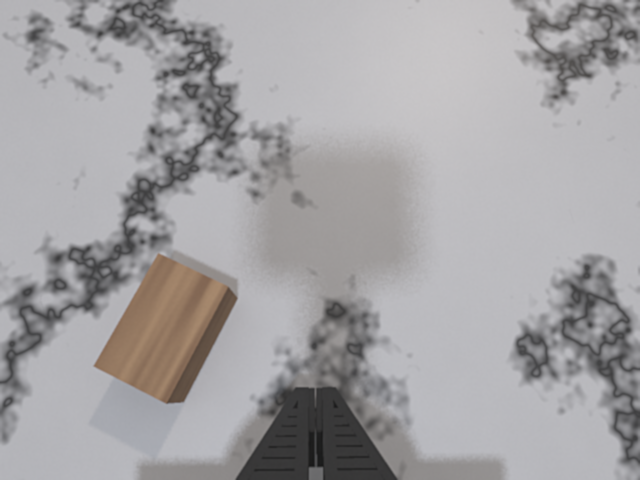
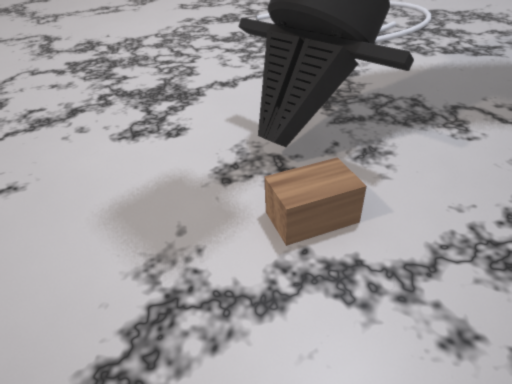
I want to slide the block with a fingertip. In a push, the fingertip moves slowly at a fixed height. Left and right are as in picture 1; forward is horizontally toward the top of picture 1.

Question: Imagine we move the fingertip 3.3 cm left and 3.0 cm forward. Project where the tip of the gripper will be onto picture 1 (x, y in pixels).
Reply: (207, 303)

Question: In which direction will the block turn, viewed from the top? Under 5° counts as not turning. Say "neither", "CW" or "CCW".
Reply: CCW
